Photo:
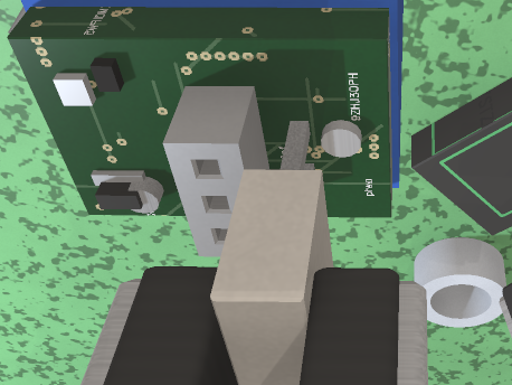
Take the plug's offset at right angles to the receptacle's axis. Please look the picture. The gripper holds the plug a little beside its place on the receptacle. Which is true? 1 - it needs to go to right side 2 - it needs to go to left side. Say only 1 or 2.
2

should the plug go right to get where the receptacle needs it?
no

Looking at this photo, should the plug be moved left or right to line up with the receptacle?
It should be moved left.

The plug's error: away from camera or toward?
Toward the camera.

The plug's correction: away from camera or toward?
Away from the camera.
